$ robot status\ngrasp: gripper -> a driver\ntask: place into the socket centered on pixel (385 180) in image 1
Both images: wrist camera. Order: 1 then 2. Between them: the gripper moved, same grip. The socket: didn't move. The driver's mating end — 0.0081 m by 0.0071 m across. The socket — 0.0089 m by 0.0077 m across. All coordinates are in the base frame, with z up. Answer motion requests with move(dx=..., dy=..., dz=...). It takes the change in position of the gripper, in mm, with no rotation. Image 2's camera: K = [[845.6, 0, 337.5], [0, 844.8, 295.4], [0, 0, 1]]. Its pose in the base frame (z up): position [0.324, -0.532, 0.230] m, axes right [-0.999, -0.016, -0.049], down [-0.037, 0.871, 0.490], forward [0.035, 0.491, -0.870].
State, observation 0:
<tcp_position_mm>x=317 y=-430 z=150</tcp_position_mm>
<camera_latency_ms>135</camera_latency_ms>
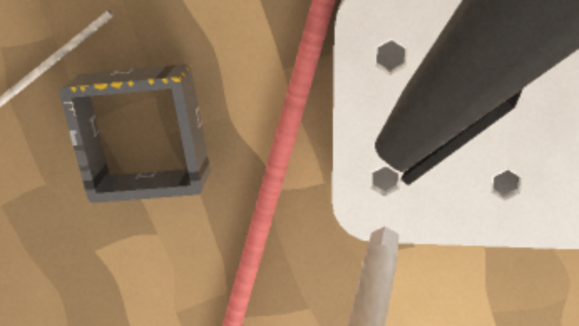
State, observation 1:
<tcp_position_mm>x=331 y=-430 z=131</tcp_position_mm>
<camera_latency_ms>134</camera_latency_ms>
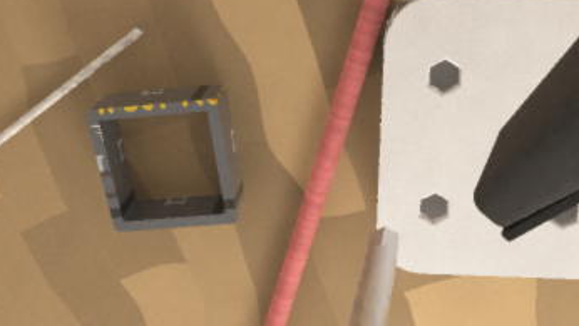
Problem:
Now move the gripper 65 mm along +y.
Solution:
move(dx=0, dy=65, dz=0)

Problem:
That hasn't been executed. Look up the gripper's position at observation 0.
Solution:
x=317 y=-430 z=150
